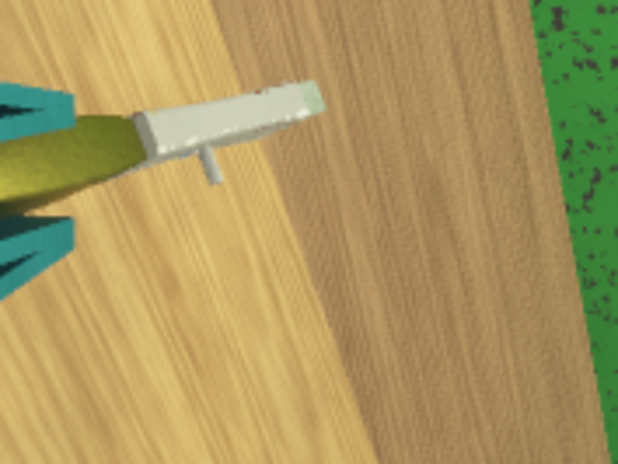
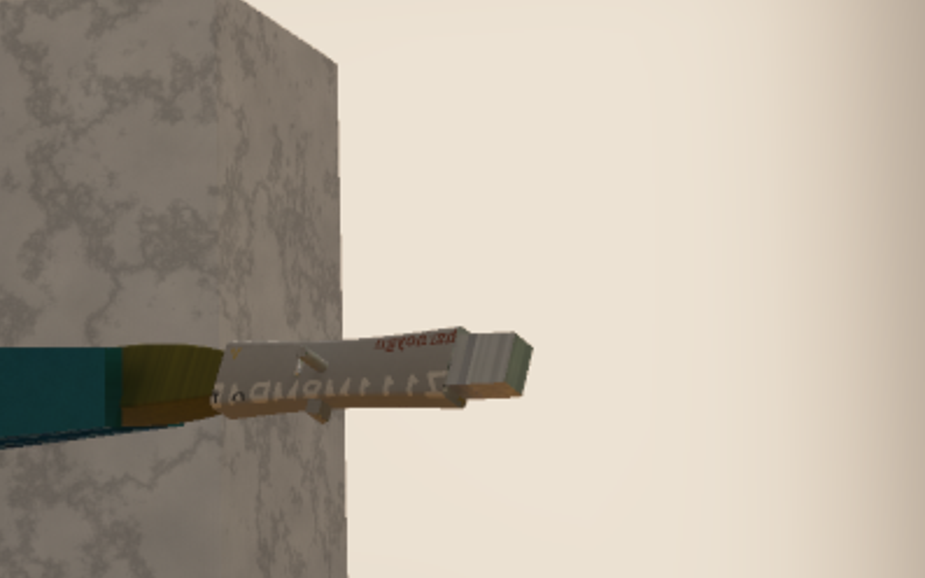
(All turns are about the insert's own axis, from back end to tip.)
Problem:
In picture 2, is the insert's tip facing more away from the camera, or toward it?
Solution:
Toward
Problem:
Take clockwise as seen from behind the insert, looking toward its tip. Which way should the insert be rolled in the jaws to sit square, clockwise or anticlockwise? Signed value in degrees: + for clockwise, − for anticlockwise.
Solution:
24
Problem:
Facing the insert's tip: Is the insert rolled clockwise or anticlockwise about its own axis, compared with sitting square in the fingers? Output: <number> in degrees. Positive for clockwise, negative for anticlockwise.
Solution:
24
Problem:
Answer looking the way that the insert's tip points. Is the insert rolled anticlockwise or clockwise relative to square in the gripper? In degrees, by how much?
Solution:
Anticlockwise, 24°
